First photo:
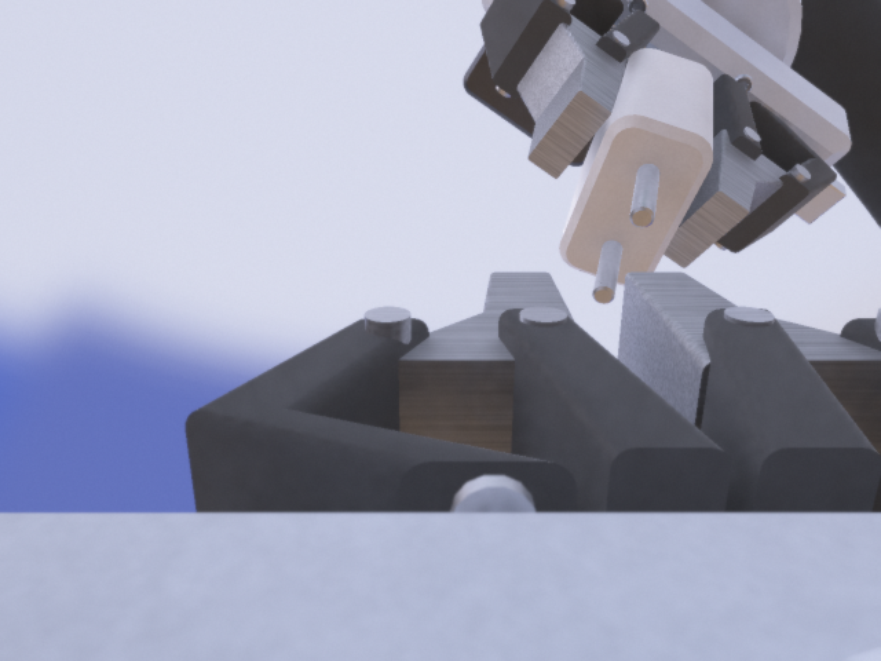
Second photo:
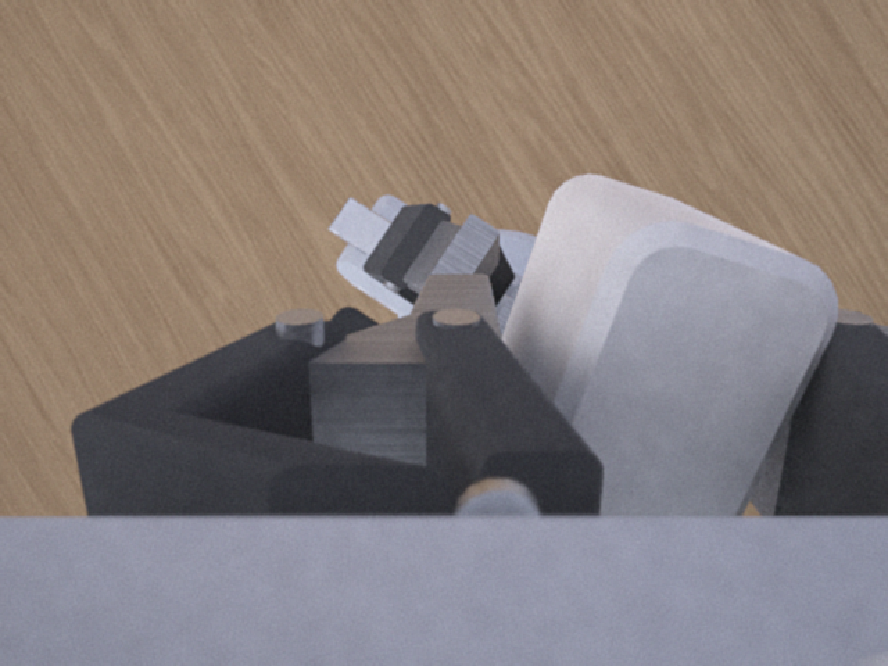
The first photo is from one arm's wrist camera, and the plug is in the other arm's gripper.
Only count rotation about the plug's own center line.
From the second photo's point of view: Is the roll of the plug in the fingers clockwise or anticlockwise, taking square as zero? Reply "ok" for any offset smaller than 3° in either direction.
Clockwise

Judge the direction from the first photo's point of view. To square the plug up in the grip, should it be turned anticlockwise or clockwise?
Clockwise

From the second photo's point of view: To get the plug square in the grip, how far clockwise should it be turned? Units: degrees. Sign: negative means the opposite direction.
-17
